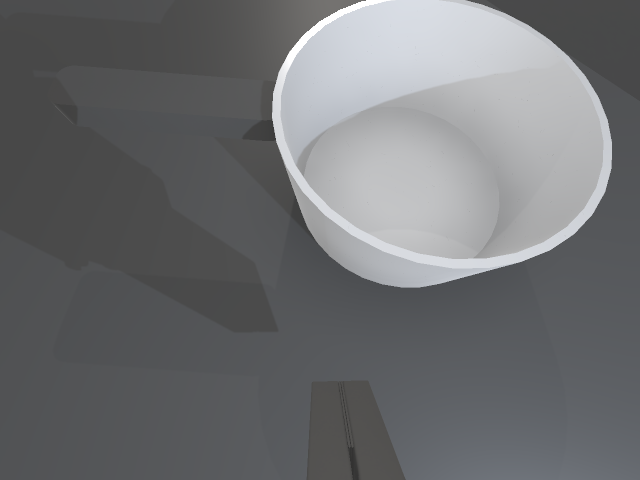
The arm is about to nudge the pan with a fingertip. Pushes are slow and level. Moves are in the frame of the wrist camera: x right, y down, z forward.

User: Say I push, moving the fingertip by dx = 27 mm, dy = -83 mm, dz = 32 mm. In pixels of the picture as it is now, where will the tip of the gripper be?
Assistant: (393, 200)

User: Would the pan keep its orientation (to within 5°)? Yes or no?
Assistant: Yes

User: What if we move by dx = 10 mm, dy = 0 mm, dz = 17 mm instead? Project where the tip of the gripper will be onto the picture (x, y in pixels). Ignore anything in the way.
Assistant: (361, 387)

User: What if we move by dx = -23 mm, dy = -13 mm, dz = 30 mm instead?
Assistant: (286, 348)
